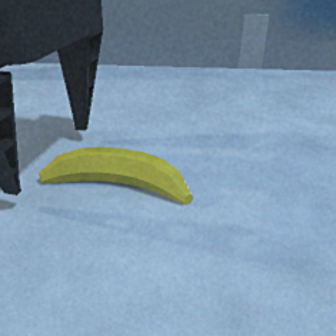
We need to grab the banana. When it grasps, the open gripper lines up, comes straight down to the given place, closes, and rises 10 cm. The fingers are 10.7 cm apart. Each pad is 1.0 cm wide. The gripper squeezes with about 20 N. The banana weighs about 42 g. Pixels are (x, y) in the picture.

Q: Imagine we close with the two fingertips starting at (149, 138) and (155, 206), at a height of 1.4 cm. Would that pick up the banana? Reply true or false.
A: false
